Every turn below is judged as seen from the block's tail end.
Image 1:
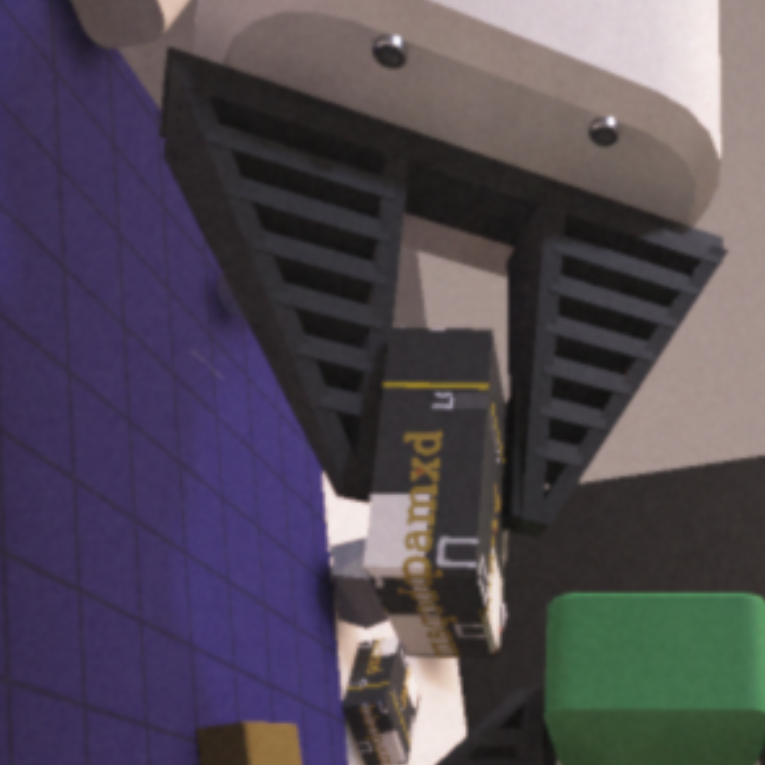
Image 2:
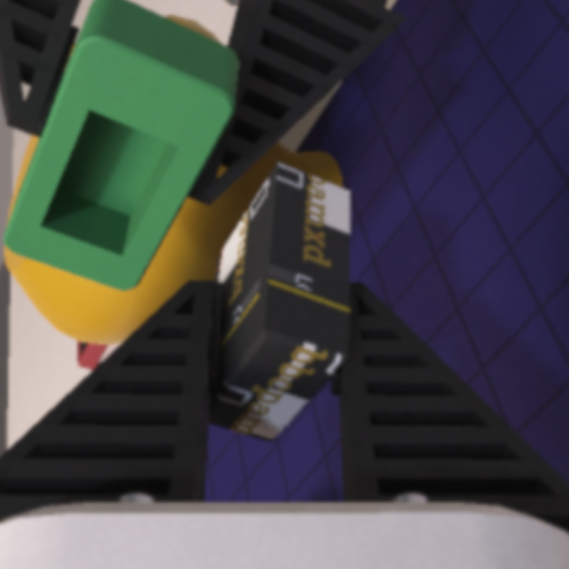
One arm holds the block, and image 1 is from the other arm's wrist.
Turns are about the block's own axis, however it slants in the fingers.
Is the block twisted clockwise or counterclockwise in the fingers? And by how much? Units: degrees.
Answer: clockwise, 25°
